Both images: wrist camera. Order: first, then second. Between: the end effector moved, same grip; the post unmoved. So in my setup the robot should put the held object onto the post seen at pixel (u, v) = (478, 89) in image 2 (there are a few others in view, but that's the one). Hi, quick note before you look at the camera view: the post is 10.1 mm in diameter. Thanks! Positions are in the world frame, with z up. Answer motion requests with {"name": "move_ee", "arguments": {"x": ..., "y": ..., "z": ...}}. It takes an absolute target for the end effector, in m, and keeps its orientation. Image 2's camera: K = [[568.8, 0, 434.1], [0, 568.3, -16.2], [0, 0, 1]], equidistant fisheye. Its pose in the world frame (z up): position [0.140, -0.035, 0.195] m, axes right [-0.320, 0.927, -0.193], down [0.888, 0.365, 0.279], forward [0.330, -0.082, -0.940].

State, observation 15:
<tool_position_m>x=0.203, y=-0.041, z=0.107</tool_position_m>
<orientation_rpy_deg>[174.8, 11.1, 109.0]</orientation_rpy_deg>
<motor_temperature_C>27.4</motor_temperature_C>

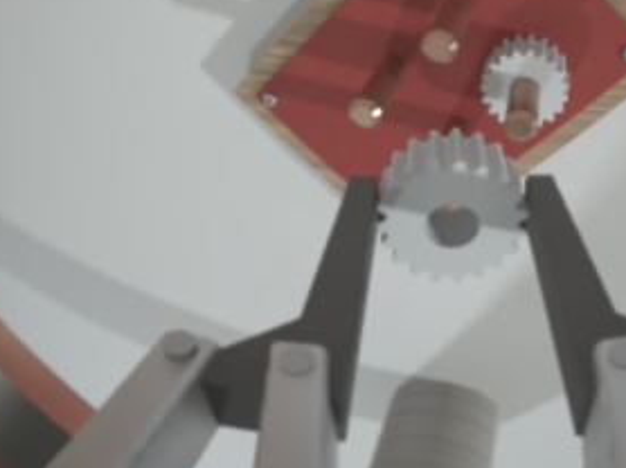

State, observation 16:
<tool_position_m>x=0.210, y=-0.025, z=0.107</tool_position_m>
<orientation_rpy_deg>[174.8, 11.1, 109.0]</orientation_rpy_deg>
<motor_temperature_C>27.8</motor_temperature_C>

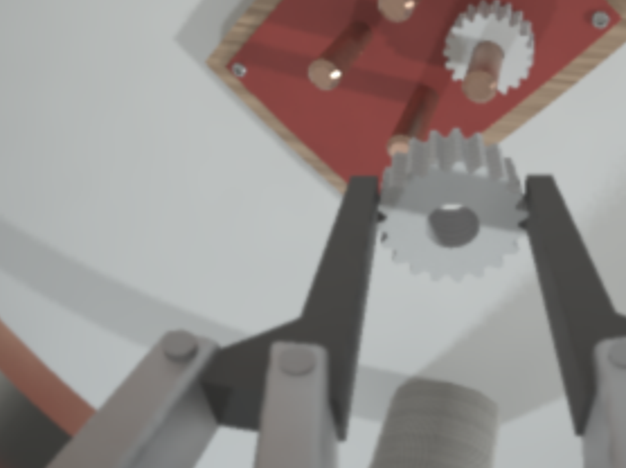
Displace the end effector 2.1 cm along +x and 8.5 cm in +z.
{"name": "move_ee", "arguments": {"x": 0.231, "y": -0.025, "z": 0.192}}
